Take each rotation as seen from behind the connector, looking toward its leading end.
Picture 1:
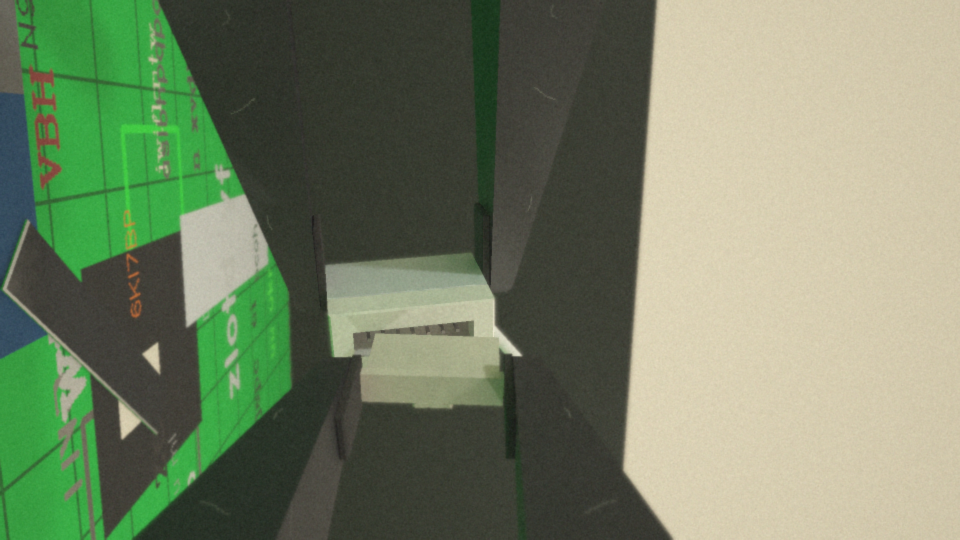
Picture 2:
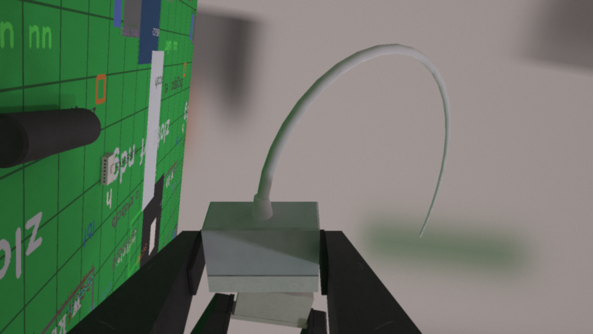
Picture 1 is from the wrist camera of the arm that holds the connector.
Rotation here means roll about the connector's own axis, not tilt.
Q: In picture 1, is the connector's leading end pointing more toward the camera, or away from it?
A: away

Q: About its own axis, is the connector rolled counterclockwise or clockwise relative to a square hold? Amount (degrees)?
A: clockwise, 2.5°
